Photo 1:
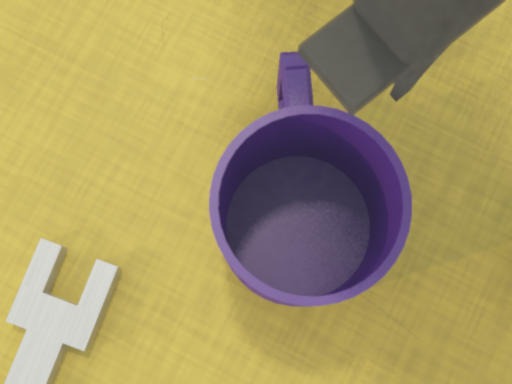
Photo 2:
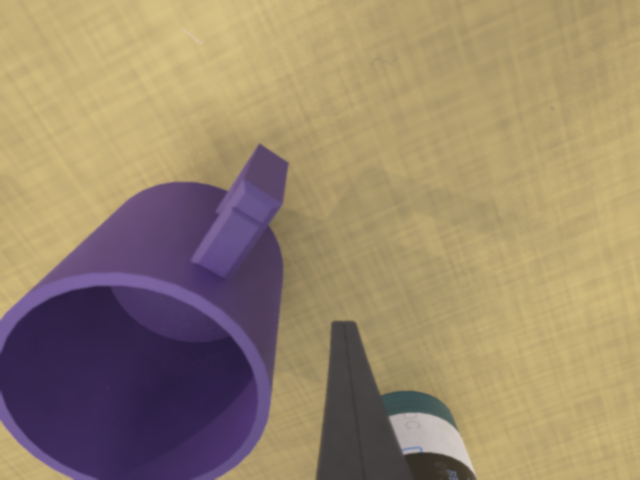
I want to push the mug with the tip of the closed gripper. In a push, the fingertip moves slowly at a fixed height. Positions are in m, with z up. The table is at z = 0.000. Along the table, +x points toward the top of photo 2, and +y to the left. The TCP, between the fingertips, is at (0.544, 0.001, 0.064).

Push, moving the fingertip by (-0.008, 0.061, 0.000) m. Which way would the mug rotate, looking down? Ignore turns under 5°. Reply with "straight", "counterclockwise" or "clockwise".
straight
